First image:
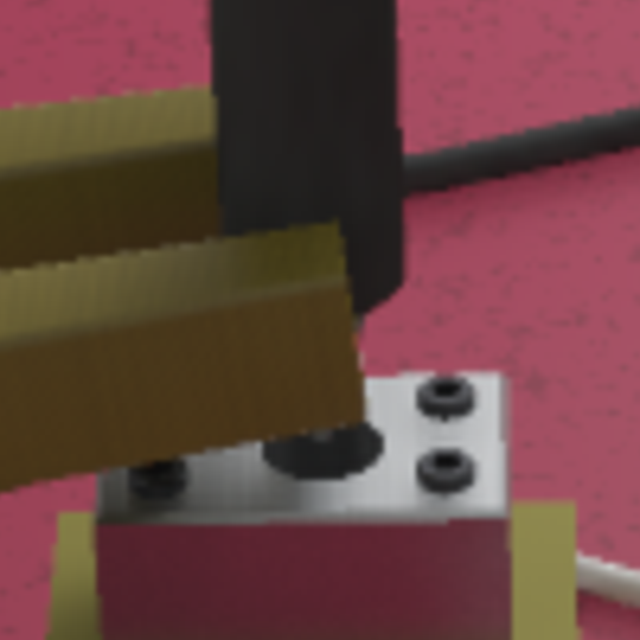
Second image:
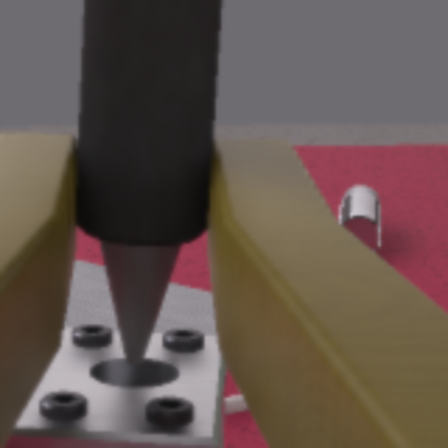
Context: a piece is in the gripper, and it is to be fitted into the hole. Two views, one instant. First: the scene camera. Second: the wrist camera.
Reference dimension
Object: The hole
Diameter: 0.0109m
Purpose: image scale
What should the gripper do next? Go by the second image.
It's lined up and straight, so push it straight in.
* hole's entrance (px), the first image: (323, 446)
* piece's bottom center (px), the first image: (322, 433)
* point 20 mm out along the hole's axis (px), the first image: (313, 251)
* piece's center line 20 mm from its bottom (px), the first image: (313, 241)
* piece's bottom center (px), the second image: (134, 361)
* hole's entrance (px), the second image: (134, 372)
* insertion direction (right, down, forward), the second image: [-0.02, 0.98, 0.19]
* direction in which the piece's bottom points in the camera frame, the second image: [-0.05, 0.98, 0.19]
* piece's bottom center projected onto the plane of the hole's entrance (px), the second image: (133, 372)
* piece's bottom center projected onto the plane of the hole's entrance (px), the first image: (323, 446)
